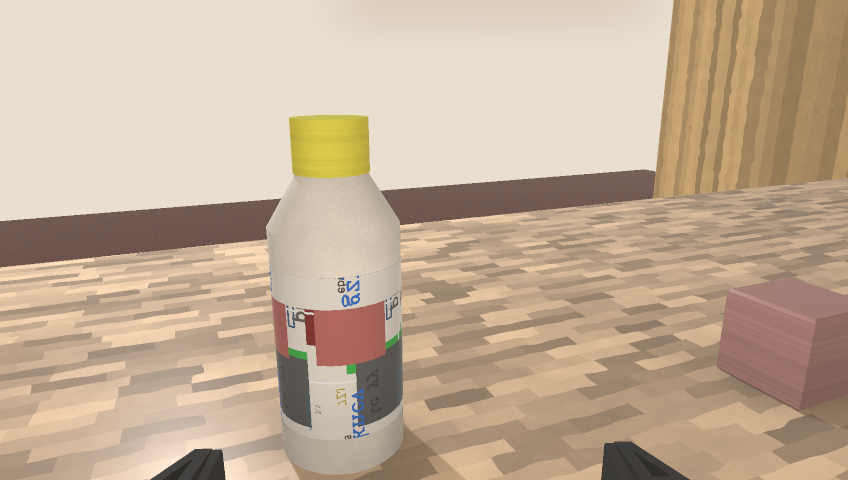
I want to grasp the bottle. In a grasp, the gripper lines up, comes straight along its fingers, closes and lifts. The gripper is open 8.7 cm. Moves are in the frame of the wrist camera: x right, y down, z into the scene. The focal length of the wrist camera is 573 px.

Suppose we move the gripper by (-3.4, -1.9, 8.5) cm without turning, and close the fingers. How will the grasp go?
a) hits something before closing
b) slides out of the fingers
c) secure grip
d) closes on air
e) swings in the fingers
c

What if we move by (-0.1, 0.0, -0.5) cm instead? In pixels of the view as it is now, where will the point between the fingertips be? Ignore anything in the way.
(410, 479)

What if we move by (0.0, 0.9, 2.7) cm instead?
(416, 463)
